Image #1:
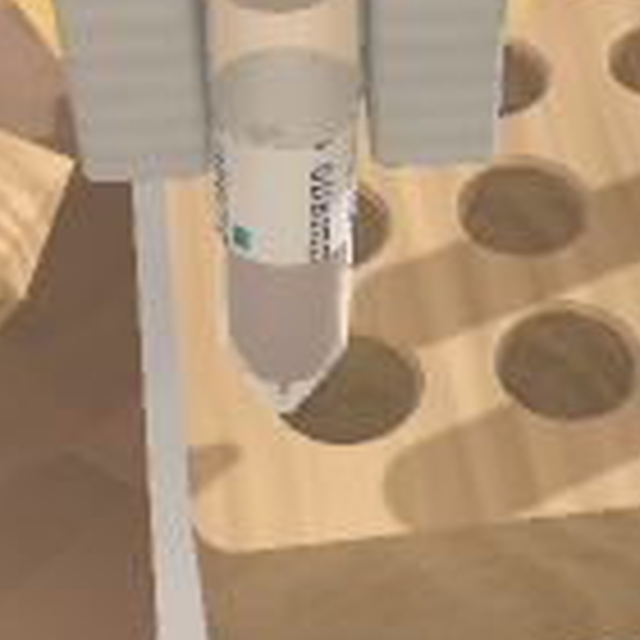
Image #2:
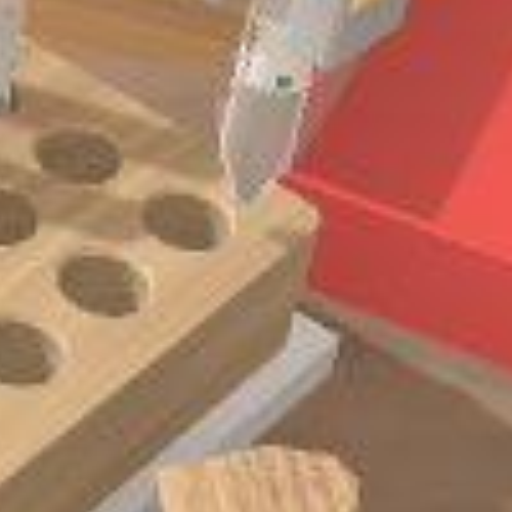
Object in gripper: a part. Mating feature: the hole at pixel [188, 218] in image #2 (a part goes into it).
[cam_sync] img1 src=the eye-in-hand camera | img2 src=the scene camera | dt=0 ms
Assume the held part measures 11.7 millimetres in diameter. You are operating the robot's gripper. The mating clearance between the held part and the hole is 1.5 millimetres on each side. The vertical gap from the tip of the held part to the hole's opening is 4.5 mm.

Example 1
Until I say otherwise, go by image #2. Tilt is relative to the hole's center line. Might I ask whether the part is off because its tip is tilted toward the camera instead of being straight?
Yes
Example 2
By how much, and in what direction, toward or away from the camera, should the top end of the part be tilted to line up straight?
3° toward the camera
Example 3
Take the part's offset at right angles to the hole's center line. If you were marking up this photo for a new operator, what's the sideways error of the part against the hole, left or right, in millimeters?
Right, 8.2 mm
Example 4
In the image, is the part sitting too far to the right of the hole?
Yes
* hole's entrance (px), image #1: [343, 381]
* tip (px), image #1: [282, 401]
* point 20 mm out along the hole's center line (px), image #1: [341, 244]
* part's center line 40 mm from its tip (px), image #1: [284, 94]
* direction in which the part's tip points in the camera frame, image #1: [-0.07, 0.66, 0.75]
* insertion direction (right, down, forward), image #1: [-0.03, 0.68, 0.73]
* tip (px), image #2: [243, 203]
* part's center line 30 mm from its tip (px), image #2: [277, 54]
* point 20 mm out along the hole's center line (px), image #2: [210, 125]
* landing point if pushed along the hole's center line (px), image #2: [238, 223]
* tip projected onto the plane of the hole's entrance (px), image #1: [284, 429]
